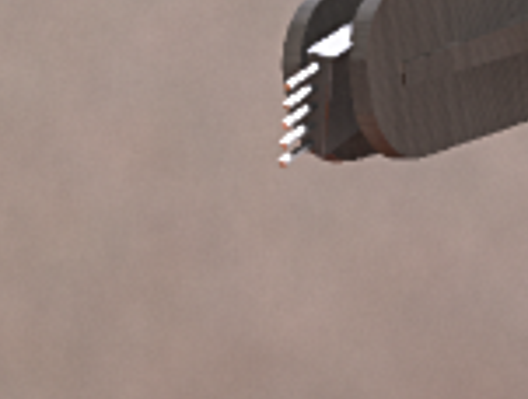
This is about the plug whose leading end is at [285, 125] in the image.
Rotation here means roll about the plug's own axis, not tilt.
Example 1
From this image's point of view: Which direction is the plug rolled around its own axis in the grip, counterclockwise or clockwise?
clockwise
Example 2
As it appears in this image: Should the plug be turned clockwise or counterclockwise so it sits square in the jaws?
counterclockwise
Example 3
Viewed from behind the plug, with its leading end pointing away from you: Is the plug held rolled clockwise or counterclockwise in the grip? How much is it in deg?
counterclockwise, 19°
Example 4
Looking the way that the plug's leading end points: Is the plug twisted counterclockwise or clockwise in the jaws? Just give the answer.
counterclockwise
